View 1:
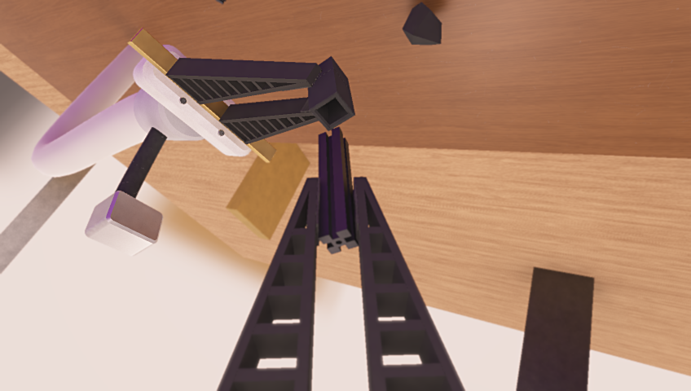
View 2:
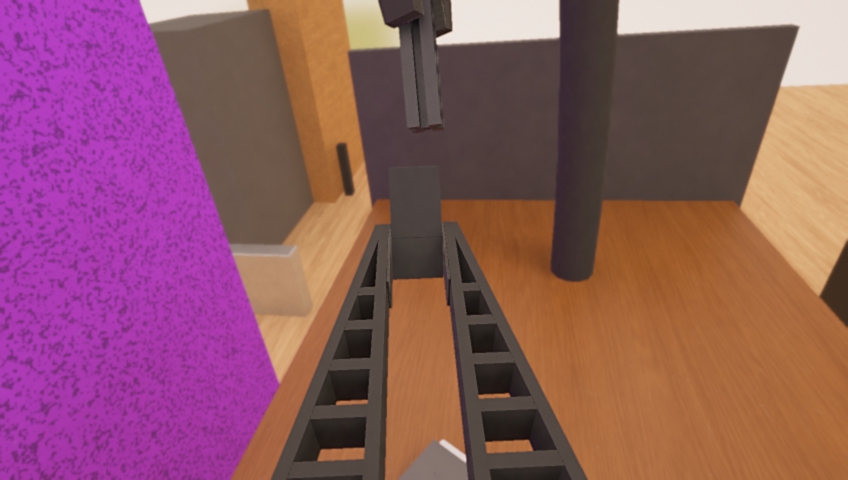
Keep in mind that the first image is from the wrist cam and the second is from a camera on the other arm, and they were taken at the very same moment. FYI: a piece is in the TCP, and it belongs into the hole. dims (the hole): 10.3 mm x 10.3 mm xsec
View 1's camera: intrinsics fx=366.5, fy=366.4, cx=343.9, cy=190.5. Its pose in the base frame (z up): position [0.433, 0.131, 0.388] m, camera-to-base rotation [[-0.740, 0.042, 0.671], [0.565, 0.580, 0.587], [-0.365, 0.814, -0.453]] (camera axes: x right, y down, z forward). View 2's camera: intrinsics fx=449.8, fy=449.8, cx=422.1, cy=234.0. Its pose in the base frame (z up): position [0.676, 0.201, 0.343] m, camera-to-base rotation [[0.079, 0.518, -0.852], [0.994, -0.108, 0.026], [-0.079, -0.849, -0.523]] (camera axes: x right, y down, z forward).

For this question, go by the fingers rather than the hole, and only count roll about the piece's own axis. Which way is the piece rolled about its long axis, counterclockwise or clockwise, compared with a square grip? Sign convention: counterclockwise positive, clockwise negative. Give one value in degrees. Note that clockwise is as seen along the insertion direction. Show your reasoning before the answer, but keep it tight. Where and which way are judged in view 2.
Across its tip, its midline runs from [410, 130] to [442, 126]
Square in the fingers, that would run from [412, 131] to [440, 125]
So it's rolled about 24° counterclockwise
Final answer: 24
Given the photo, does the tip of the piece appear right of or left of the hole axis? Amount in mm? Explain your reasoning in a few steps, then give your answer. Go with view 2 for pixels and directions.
Tip at [426, 128], hole at [413, 169]
Gap along the axis ≈ 11.7 mm
Pushed straight in, it lands at [428, 167]
Its miss has a component of 14.2 px right
Scale that way ≈ 3.24 px/mm
Offset = 14.2 / 3.24 = 4.4 mm
Final answer: 4.4 mm right
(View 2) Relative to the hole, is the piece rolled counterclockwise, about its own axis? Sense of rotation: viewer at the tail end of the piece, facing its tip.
No
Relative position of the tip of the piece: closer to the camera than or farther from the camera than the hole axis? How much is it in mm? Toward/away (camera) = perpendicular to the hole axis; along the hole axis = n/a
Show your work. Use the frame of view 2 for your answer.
View 2: tip at [426, 128], hole at [413, 169]
View 1: tip at [333, 139], hole at [332, 112]
Let g be the gap along the axis, d the offset away from view 2's camera, and s the offset to the right in view 2
s ≈ 4.4 mm
In view 2 it looks 12.1 mm out along the axis: 0.99 g - 0.12 d = 12.1
In view 1 it looks -1.1 mm across the axis (right is positive): 0.89 d + 0.46 s = -1.1
Solving: g = 11.8 mm, d = -3.5 mm
Final answer: 3.5 mm closer
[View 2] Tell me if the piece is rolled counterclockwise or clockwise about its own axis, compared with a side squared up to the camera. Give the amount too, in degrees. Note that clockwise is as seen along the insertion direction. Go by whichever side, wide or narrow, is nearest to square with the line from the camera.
8° clockwise
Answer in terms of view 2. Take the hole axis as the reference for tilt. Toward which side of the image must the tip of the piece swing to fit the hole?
Left
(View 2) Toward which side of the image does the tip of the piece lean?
Right
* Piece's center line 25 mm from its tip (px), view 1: [335, 177]
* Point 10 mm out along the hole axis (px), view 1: [334, 126]
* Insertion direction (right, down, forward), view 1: [-0.10, -0.72, 0.69]
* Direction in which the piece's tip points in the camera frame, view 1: [-0.05, -0.70, 0.71]
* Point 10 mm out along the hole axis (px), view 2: [412, 137]
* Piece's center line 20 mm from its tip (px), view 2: [420, 62]
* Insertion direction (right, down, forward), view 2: [0.04, 1.00, 0.02]
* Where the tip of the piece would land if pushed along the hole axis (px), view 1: [331, 123]
